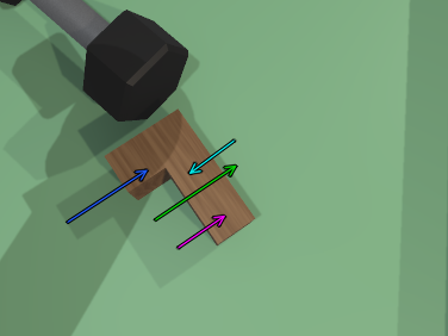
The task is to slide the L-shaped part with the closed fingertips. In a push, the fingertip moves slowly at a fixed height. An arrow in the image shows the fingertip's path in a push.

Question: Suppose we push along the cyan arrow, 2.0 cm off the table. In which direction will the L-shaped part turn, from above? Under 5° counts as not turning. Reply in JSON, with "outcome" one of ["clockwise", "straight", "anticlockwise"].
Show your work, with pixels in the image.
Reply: The push goes from (234, 140) to (190, 172).
In the image, it goes mostly left.
The center of mass is at (183, 177).
The push's line passes through the center of mass.
Pushing left, through the center of mass, slides it with almost no turn.
Answer: {"outcome": "straight"}
